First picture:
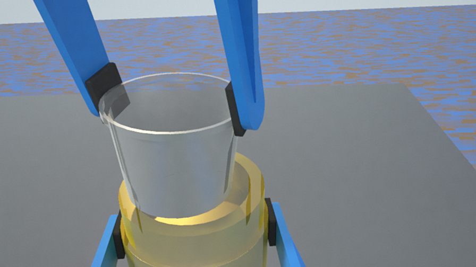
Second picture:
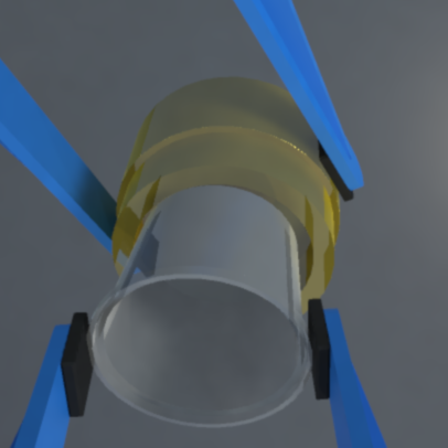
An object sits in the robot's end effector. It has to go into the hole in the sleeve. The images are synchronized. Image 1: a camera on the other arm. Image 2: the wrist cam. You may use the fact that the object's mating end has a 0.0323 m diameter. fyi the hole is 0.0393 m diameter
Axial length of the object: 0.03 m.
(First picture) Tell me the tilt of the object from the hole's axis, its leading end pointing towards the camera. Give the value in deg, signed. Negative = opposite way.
0
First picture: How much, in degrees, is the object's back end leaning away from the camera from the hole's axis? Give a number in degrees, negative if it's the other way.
0
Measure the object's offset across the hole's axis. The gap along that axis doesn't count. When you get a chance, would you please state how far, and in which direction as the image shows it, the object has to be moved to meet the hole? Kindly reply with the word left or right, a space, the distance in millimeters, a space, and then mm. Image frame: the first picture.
right 3.9 mm
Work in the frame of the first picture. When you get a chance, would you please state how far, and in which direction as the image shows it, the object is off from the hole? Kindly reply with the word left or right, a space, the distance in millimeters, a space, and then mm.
left 3.9 mm
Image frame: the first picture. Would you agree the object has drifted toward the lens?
Yes
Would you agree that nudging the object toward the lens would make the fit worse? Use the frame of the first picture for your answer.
Yes
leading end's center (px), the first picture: (180, 183)
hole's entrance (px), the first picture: (192, 183)
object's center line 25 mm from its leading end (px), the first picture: (175, 113)
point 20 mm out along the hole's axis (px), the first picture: (187, 133)
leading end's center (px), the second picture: (219, 247)
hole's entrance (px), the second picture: (223, 257)
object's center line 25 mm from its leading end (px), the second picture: (203, 337)
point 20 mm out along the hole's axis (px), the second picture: (215, 323)
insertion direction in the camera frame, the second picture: [-0.01, -0.56, 0.83]
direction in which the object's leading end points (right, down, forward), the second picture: [0.02, -0.59, 0.81]
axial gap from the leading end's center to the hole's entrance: 5.5 mm
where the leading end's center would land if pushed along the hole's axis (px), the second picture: (222, 230)
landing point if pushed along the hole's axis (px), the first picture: (182, 197)
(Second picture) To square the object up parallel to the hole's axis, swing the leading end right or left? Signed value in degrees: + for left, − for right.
+1
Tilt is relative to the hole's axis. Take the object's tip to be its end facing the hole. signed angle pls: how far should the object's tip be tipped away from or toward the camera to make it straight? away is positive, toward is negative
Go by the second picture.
+2°
